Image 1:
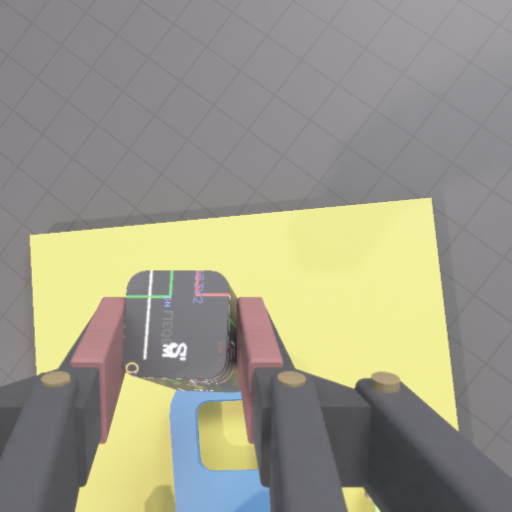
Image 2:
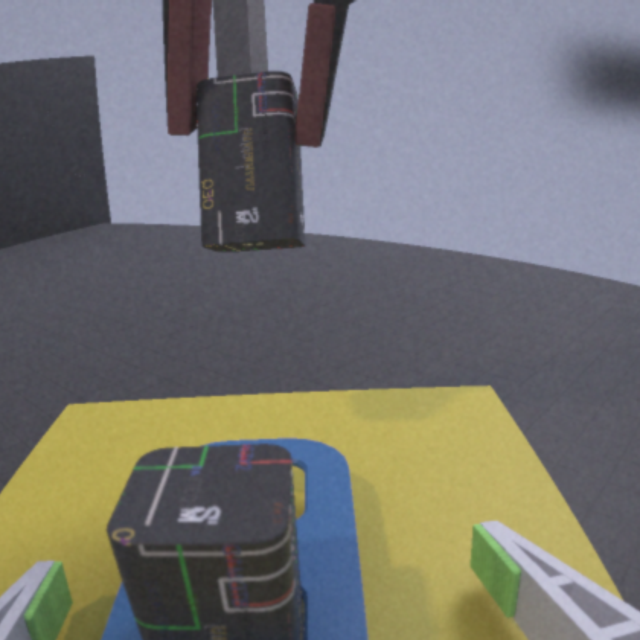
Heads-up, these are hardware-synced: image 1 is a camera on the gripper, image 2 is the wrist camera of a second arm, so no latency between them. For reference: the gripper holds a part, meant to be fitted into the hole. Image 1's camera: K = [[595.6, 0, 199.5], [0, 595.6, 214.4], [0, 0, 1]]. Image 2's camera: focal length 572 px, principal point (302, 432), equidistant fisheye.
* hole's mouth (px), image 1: (231, 436)
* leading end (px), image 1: (208, 348)
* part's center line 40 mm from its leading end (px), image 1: (177, 324)
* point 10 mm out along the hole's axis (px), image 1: (228, 444)
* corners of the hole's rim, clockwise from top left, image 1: (195, 402), (262, 400), (268, 470), (200, 472)
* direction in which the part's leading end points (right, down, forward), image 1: [0.19, 0.34, 0.92]
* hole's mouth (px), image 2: (250, 488)
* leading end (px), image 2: (255, 246)
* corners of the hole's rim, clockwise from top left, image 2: (205, 462), (304, 458), (304, 519), (188, 522)
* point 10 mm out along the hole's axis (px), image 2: (246, 450)
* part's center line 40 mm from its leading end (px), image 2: (249, 99)
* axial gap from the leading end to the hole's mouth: 0.0478 m
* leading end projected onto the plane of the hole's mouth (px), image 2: (269, 414)
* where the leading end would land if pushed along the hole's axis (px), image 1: (228, 330)
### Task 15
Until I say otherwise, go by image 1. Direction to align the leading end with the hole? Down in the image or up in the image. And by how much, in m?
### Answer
down, 0.0376 m
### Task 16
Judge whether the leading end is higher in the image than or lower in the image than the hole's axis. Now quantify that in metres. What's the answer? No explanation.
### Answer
higher, 0.0376 m
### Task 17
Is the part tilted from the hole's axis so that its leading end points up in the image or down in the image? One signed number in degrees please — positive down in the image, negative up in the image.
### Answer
15
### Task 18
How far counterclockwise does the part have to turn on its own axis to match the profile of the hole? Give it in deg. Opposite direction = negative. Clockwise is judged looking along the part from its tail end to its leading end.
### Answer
5
